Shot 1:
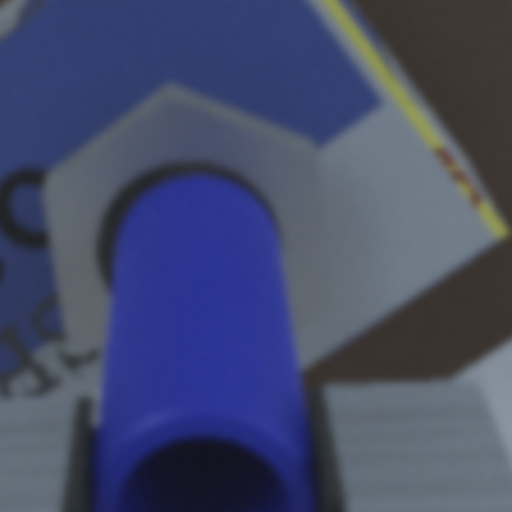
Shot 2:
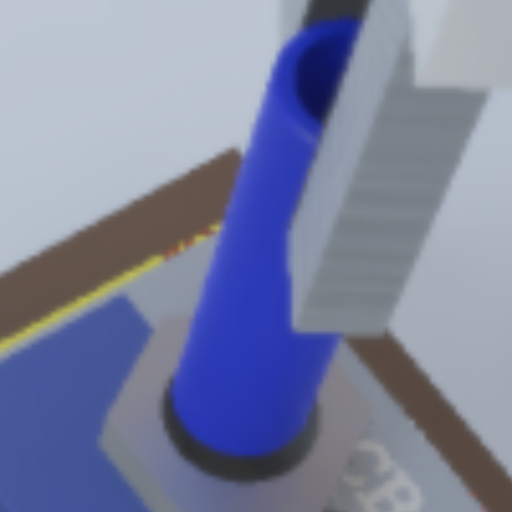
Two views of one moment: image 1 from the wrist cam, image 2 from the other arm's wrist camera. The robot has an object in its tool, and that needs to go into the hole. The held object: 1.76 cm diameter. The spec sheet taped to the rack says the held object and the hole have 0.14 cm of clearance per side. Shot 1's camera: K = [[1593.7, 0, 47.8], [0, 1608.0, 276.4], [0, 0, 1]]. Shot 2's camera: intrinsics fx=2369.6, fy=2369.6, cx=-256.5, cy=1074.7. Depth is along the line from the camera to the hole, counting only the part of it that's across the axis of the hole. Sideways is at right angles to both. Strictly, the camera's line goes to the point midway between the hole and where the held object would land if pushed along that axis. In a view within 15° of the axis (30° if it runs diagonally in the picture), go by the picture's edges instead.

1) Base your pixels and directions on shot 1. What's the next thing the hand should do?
It's lined up and straight, so guide it straight in.
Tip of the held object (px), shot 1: [197, 254]
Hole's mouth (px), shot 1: [188, 250]
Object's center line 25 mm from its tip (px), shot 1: [199, 347]
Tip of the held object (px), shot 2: [241, 395]
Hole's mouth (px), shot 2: [240, 413]
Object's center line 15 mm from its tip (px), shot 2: [267, 323]
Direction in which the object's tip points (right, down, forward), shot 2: [-0.01, 0.31, 0.95]
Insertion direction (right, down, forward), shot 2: [-0.01, 0.31, 0.95]
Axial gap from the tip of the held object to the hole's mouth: 0.0025 m
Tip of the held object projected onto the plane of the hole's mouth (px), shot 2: [237, 406]
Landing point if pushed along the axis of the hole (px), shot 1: [197, 246]
